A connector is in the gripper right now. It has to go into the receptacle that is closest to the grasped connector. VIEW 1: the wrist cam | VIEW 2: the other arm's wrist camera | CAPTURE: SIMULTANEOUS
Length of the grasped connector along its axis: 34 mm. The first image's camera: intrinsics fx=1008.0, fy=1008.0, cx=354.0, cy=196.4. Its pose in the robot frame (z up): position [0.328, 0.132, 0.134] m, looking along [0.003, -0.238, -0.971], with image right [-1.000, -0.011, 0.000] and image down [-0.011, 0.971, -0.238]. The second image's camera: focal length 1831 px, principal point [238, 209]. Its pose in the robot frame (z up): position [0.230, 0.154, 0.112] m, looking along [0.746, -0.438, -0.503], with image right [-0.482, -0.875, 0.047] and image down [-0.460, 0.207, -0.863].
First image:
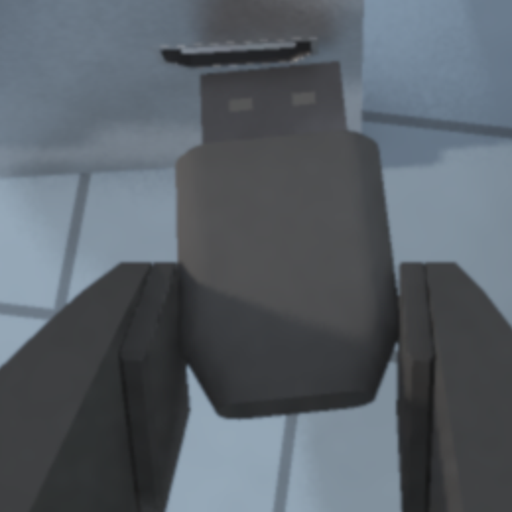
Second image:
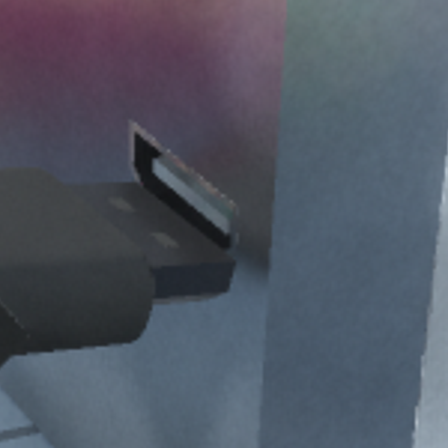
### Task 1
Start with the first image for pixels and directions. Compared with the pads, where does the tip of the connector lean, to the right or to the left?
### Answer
left
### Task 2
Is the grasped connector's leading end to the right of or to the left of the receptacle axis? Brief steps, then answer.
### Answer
Tip at [271, 78], receptacle at [238, 55]
Gap along the axis ≈ 1.9 mm
Pushed straight in, it lands at [271, 61]
Its miss has a component of 32.6 px to the right
Scale that way ≈ 9.95 px/mm
Offset = 32.6 / 9.95 = 3.3 mm
Final answer: right
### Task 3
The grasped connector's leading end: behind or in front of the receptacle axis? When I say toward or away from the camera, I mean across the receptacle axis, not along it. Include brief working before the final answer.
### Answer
The first image: tip at [271, 78], receptacle at [238, 55]
The second image: tip at [180, 245], receptacle at [181, 198]
Let g be the gap along the axis, d the offset away from the first image's camera, and s the offset to the right in the first image
s ≈ 3.3 mm
In the first image it looks 2.4 mm out along the axis: 0.93 g + 0.38 d - 0.01 s = 2.4
In the second image it looks 3.5 mm across the axis (down is positive): 0.78 d + 0.63 s = 3.5
Solving: g = 1.9 mm, d = 1.8 mm
Final answer: behind
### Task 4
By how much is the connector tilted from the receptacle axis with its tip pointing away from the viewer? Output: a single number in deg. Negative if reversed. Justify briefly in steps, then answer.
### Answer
If it were straight, the connector would be seen about 69° from end-on
It's seen about 55° from end-on
Its back end leans 69 - 55 = 14° toward the viewer, so its tip points away from the viewer
Final answer: 14
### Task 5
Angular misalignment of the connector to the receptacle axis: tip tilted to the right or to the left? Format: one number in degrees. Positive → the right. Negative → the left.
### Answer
-1
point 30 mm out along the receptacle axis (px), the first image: [249, 357]
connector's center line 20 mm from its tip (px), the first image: [285, 257]
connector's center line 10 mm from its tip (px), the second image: [73, 252]
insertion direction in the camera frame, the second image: [0.84, -0.24, 0.49]
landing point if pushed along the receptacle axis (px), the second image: [201, 239]
